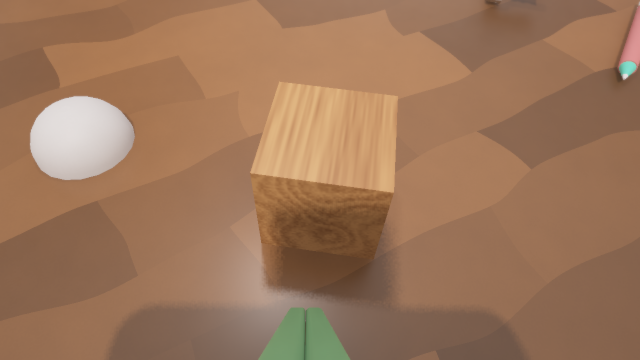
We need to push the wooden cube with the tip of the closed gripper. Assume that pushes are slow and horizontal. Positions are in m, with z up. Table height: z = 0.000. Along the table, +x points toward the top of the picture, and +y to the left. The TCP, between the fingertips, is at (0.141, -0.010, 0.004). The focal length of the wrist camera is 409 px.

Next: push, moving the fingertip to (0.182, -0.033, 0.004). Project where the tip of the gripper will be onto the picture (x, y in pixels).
(359, 227)

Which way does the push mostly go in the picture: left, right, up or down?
up

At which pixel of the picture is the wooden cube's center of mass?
(327, 172)

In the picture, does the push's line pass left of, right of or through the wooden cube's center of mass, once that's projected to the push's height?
Right of it

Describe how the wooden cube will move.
It slides, and turns counterclockwise by about 20° (seen from above).

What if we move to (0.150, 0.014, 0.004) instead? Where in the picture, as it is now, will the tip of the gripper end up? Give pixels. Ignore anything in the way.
(248, 293)
